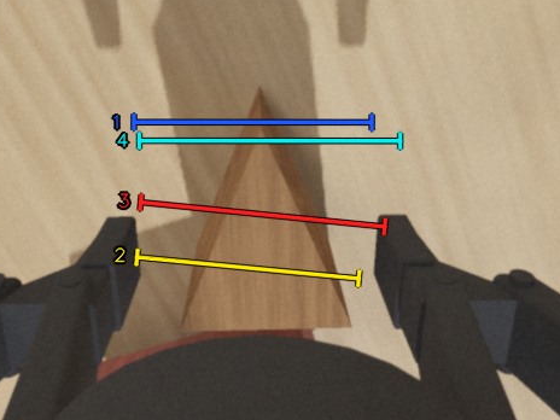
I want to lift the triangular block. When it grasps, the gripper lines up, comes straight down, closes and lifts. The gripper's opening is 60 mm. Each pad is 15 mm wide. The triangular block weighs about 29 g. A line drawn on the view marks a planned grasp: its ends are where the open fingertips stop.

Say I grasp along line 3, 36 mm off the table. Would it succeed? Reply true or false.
true
